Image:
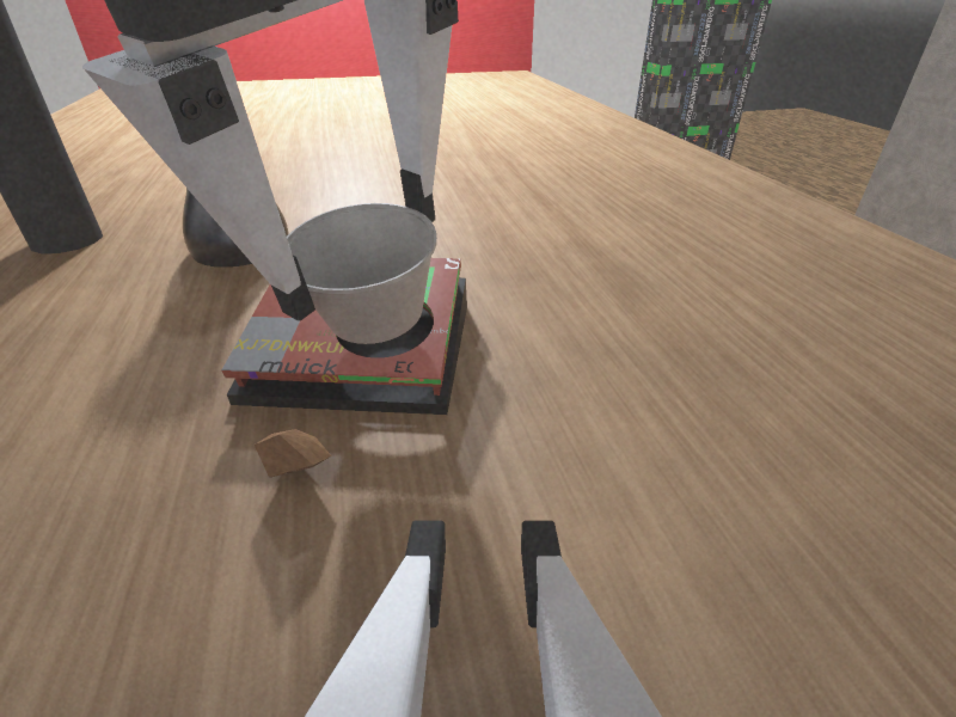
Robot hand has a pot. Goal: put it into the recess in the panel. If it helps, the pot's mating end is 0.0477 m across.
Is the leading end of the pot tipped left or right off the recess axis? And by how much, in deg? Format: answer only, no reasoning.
2° right
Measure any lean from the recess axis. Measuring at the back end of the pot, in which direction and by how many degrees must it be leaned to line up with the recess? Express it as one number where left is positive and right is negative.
-2°
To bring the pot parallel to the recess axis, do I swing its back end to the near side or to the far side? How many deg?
1° to the near side
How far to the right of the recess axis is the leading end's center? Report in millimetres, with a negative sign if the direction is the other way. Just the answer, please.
-3
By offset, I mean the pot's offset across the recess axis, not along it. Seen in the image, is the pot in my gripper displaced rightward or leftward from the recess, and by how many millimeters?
Leftward, 3 mm
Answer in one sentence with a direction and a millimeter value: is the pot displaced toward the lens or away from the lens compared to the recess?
It is displaced 8 mm toward the lens.
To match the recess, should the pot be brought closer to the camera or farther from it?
Farther
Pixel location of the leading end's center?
(375, 311)
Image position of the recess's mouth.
(384, 322)
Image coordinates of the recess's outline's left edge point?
(334, 331)
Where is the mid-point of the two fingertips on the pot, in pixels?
(365, 261)
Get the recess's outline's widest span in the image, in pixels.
100
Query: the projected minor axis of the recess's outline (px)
64
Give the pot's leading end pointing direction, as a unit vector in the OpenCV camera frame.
[0.05, 0.71, 0.70]
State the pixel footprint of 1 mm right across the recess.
1.9
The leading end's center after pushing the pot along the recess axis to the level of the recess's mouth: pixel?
(380, 333)
